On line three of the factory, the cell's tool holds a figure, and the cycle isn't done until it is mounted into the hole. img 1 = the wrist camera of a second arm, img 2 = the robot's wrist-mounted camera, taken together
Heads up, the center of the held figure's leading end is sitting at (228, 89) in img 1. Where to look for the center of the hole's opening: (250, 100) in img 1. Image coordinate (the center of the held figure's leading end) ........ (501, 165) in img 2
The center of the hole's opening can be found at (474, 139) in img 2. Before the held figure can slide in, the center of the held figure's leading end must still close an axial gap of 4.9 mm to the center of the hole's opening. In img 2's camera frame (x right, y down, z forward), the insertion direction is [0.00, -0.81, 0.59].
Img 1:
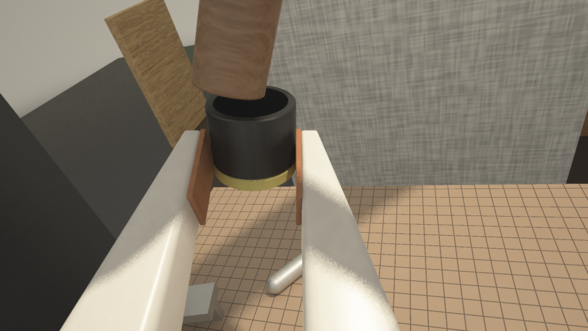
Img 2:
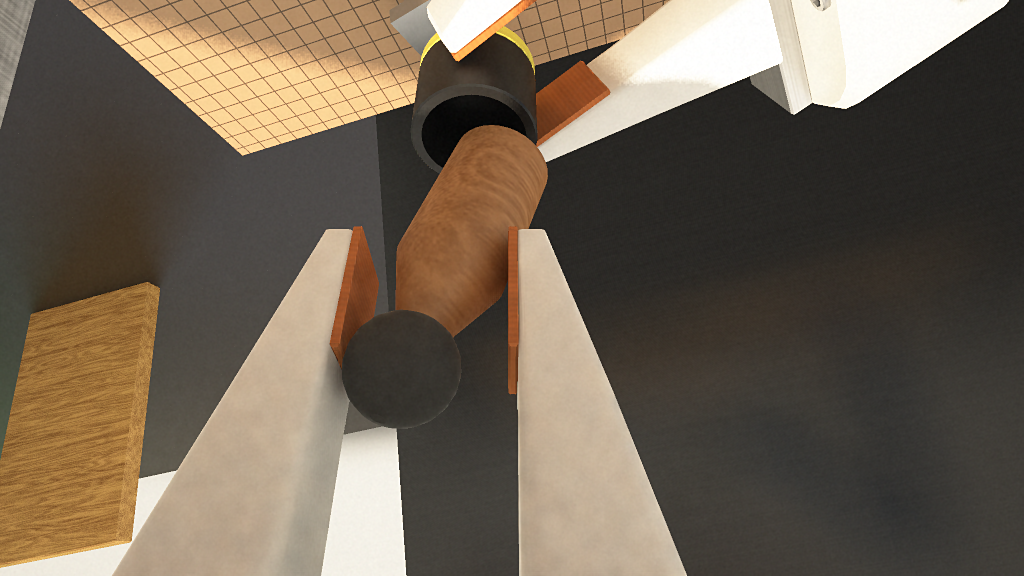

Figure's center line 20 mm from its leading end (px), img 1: (239, 13)
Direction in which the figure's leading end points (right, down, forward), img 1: [-0.22, 0.90, 0.37]
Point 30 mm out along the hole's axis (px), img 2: (468, 247)
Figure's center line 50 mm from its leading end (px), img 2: (410, 351)
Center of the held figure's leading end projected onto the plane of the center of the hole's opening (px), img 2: (501, 150)
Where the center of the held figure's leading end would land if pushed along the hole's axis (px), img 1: (230, 105)

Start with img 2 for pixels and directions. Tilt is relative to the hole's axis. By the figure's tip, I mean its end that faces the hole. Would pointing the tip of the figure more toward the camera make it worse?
No

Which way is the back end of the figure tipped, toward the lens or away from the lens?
Toward the lens

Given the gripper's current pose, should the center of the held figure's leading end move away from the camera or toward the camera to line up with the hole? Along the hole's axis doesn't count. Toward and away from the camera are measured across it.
Toward

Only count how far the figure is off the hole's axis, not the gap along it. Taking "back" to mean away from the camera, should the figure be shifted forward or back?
forward

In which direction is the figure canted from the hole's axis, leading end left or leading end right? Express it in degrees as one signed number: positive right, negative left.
17

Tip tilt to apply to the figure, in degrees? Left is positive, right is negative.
+17°

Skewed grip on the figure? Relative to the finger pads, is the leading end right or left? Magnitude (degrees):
Right, 16°

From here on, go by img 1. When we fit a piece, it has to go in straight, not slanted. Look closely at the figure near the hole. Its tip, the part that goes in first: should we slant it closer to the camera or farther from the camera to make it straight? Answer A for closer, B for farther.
B

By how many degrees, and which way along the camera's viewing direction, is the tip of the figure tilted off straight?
10° toward the camera
